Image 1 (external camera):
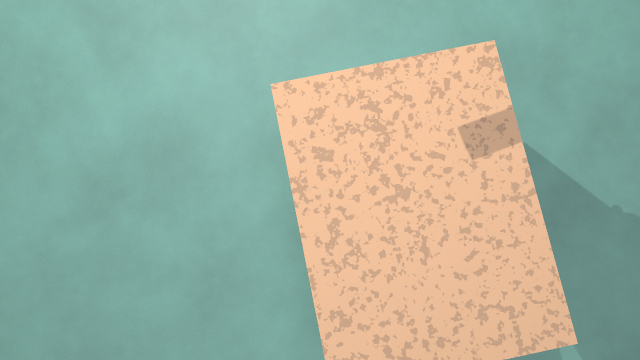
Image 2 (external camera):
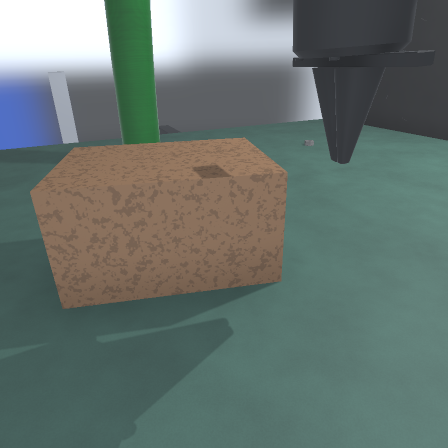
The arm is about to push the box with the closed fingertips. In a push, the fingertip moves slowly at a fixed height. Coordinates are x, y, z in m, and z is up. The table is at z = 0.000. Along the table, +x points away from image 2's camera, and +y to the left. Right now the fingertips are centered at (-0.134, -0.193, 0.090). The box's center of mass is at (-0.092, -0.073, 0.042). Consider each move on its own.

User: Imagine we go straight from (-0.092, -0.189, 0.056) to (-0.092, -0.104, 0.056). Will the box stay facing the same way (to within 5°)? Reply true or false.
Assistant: true

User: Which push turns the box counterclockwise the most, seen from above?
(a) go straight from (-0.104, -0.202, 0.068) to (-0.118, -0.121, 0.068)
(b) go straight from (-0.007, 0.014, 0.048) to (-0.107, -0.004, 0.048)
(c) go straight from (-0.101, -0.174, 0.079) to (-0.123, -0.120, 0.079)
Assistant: (b)
